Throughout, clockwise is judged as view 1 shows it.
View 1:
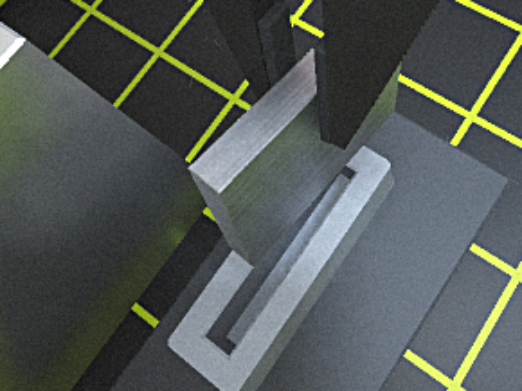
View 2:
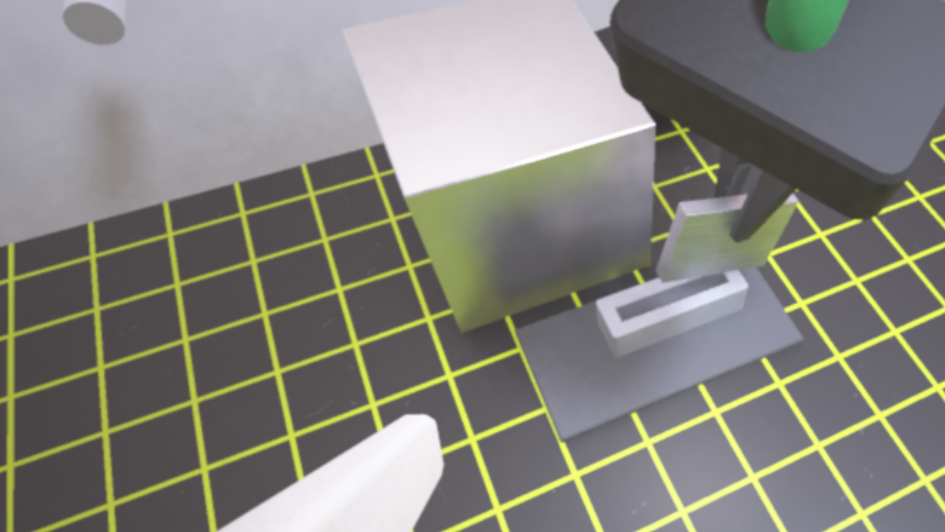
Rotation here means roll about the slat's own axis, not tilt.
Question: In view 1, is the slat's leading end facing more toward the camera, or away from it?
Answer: away
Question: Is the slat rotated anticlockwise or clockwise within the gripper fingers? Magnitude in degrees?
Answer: clockwise, 8 degrees
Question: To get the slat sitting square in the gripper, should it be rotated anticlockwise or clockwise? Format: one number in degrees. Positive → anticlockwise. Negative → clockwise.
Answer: 8
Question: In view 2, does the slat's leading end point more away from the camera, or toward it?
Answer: away
